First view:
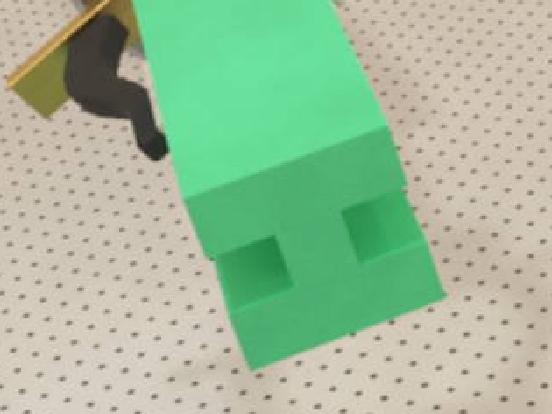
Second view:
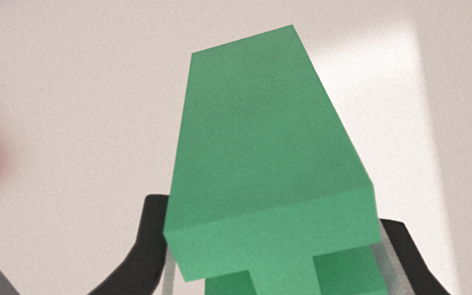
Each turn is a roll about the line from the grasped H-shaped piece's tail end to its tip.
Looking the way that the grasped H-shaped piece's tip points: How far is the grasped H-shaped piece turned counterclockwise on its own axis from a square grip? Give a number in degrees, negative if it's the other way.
+24
